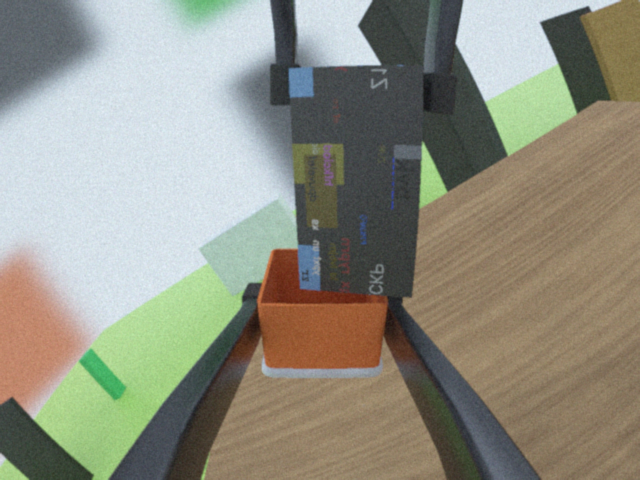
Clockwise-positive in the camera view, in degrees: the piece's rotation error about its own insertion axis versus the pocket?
13°

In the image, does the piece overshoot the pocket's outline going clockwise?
Yes.

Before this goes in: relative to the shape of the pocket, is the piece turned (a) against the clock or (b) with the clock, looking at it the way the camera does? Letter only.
b

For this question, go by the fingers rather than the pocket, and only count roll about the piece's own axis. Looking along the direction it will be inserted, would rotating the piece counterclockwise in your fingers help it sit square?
Yes

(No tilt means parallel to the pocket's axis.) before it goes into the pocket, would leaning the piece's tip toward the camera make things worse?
yes

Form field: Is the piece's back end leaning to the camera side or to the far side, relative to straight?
The back end leans 2° to the far side.

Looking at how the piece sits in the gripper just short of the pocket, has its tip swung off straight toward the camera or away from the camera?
Its tip has swung 2° toward the camera.

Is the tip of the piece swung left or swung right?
It's swung right.

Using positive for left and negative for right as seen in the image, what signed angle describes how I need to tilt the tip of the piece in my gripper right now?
2°

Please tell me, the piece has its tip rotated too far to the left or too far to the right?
Too far to the right.

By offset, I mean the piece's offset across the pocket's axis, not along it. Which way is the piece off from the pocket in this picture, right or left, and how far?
Right, 16.9 mm

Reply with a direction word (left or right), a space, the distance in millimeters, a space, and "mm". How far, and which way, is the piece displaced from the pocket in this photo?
right 16.9 mm

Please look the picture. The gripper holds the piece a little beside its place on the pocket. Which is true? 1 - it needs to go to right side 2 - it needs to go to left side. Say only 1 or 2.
2
